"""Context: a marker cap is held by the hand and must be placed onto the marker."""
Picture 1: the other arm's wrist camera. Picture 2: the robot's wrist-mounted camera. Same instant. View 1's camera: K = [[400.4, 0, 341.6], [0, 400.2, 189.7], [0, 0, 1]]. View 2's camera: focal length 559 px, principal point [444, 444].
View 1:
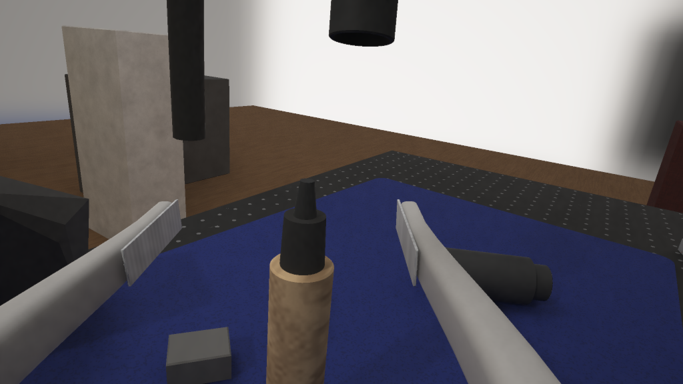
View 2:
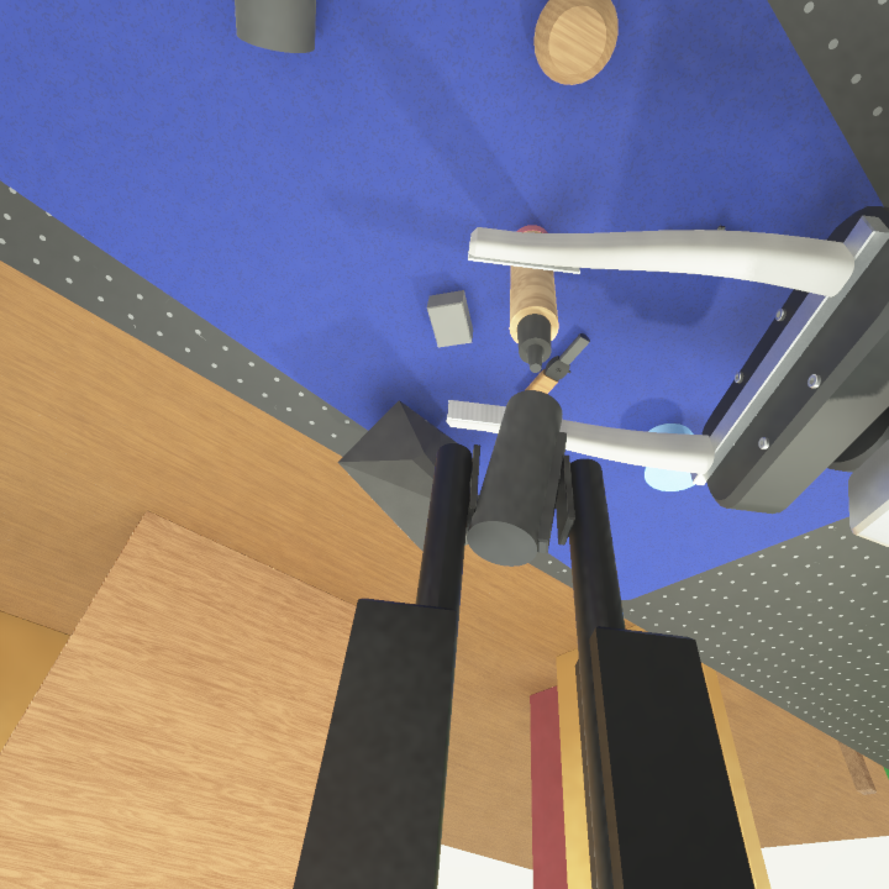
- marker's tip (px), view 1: [307, 180]
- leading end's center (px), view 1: [361, 39]
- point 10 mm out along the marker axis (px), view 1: [309, 144]
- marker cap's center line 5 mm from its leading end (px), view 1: [363, 19]
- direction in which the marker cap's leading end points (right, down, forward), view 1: [-0.08, 0.99, 0.15]
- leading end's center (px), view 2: [534, 412]
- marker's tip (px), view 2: [535, 368]
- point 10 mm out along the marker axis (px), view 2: [536, 385]
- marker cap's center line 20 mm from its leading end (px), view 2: [522, 458]
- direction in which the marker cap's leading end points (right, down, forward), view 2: [0.27, -0.67, 0.69]
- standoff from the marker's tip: 37.4 mm
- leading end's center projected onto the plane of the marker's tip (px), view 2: [531, 340]
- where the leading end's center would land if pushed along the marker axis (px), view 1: [348, 179]

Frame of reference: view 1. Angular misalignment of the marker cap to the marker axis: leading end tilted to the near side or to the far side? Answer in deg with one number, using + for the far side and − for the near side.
-10

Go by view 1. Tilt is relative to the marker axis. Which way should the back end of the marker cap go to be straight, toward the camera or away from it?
Toward the camera, by 10°.

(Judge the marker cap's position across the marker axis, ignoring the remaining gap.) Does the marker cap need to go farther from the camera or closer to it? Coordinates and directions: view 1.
Closer to the camera, by 3.6 mm.

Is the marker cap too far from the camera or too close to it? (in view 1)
Too far from the camera, by 3.6 mm.

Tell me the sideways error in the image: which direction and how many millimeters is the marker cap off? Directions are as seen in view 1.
Right, 11.4 mm

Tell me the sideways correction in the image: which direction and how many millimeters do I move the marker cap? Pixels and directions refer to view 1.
Left, 11.4 mm

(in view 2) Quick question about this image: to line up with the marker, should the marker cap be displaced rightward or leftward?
It should be displaced rightward.

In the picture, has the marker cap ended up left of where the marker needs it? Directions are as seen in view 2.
Yes
